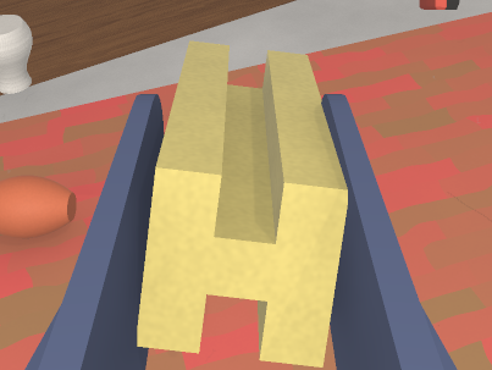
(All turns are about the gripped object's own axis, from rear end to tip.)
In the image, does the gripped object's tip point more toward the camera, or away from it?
Away

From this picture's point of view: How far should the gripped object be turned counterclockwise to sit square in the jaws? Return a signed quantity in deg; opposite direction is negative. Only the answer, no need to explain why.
7

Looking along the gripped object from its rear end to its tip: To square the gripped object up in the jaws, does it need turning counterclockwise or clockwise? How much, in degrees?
Counterclockwise, 7°
